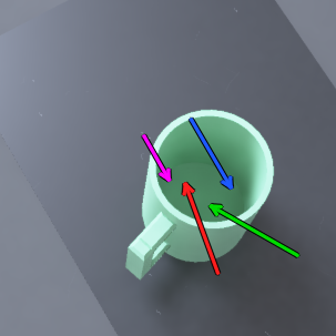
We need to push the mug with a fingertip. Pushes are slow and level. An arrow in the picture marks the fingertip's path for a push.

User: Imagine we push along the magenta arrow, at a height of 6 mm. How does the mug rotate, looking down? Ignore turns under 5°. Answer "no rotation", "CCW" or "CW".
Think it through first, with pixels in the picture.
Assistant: The push goes from [144, 136] to [168, 179].
In the picture, it goes mostly down.
The center of mass is at [194, 200]. Projected to the push's height, it's at [189, 214].
The push's line passes through the center of mass.
Pushing down, through the center of mass, slides it with almost no turn.
Answer: no rotation
